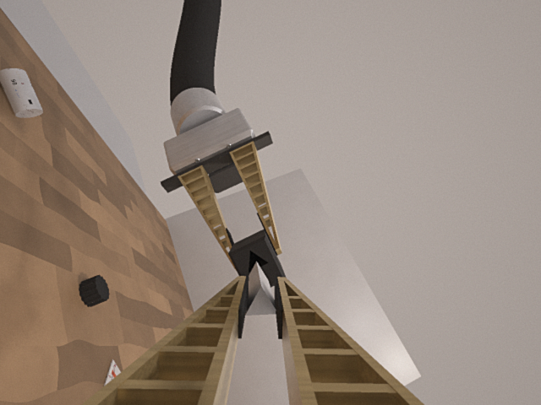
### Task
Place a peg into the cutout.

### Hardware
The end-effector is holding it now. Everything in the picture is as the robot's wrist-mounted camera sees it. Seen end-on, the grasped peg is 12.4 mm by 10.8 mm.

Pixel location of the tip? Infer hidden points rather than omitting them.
[256, 274]
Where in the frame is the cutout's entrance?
[255, 261]
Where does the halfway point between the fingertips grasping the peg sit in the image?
[261, 287]
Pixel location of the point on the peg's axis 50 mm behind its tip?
[261, 303]
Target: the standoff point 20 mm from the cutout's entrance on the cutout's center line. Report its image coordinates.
[255, 268]
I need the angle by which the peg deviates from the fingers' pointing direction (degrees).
4°
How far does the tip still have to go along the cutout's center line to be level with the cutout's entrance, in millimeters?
Hard to tell from nearly end-on: probably 12 to 32 mm. A look from the side would settle it.
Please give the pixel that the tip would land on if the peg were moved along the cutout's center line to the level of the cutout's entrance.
[256, 264]
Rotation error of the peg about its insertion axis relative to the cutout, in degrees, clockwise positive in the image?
+25
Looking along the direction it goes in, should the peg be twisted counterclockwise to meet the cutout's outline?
Yes.
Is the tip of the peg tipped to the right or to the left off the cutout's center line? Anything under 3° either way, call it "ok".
ok
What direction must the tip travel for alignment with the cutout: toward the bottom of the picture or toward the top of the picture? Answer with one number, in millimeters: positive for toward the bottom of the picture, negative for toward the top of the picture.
-1.5
